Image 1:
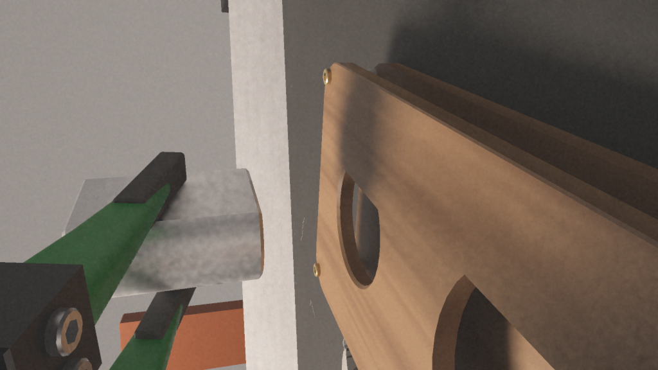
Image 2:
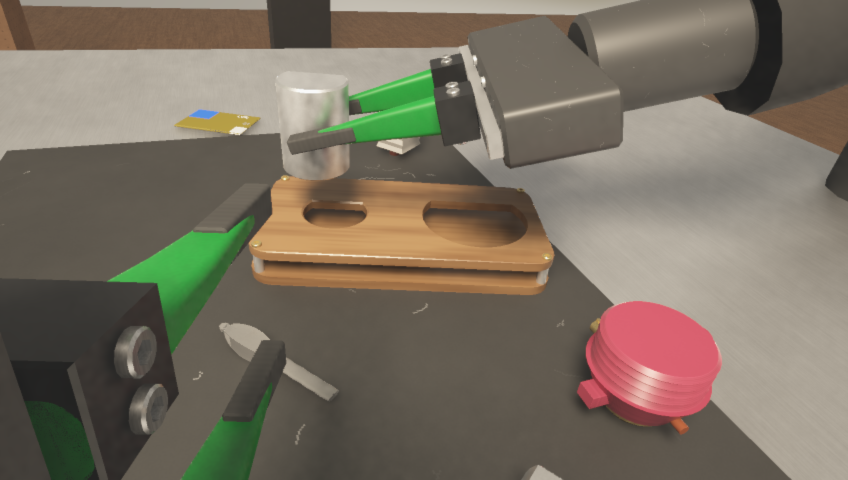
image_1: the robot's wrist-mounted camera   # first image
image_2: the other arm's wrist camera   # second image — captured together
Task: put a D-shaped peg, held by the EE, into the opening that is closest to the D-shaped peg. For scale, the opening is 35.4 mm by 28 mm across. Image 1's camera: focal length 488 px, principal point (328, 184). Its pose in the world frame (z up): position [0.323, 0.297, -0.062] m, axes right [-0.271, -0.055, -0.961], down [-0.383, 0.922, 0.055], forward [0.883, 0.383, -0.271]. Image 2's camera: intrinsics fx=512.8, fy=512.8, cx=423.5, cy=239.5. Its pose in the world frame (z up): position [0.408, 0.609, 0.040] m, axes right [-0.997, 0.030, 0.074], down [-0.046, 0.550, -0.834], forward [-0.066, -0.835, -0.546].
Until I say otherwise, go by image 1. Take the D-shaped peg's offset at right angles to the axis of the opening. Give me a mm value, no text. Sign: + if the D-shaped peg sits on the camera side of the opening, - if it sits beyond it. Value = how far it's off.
-8
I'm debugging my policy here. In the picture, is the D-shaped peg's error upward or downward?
Upward
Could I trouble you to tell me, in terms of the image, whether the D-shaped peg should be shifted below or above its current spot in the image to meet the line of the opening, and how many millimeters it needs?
Below, 3 mm
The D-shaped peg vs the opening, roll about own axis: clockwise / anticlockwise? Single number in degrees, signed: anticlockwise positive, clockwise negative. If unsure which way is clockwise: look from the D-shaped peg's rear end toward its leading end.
-2.6
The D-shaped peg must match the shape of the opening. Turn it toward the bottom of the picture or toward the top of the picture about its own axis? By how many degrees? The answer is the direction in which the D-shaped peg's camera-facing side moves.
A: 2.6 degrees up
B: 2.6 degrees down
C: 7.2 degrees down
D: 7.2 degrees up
A
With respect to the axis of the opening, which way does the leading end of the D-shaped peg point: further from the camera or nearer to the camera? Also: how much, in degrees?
1.0 degrees nearer
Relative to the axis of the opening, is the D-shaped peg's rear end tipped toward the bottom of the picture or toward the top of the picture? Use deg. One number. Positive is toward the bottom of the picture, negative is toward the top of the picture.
1.3
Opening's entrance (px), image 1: (355, 223)
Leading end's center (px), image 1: (255, 218)
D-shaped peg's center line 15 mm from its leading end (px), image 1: (201, 223)
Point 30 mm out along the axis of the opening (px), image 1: (249, 231)
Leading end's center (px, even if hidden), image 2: (316, 166)
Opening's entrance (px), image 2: (335, 210)
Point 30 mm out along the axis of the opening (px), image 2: (334, 161)
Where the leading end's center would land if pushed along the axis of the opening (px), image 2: (318, 210)
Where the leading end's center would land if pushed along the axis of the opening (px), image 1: (345, 211)
